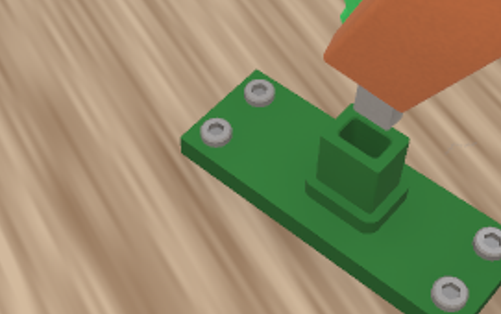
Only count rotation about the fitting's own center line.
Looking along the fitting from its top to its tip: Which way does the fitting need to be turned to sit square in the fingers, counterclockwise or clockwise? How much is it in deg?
18° counterclockwise
